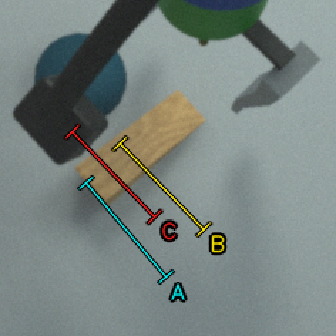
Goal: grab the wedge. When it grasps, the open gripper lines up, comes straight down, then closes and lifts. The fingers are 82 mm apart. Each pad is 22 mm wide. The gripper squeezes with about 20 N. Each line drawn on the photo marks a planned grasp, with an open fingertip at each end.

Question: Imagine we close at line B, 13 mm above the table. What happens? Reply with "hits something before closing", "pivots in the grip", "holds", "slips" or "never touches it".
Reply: hits something before closing
